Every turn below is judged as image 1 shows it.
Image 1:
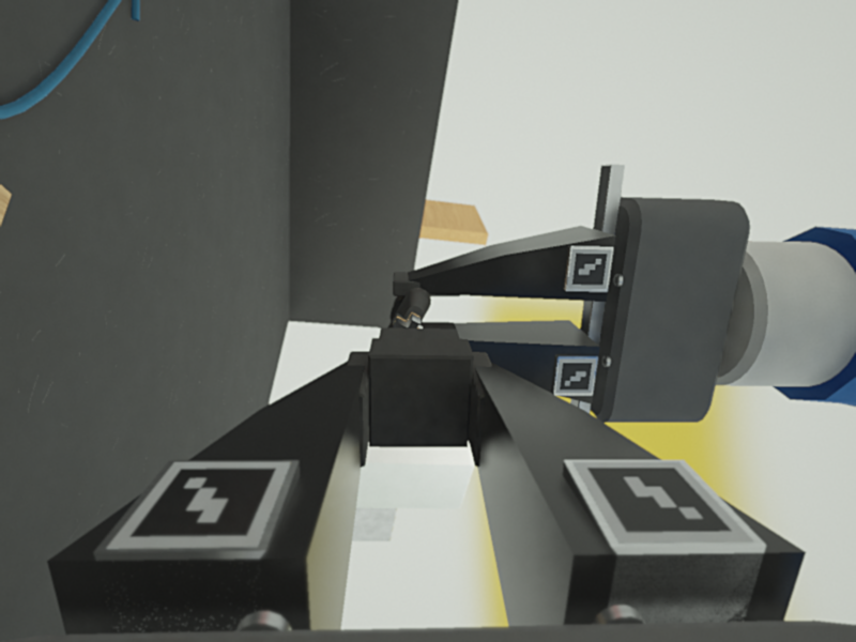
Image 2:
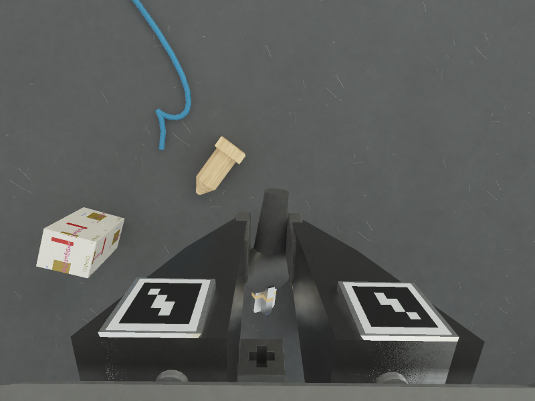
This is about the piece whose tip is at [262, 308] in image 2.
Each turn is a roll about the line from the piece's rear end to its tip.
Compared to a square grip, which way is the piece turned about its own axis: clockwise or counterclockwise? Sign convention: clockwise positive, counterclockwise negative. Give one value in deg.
29

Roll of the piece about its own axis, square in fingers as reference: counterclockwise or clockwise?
clockwise
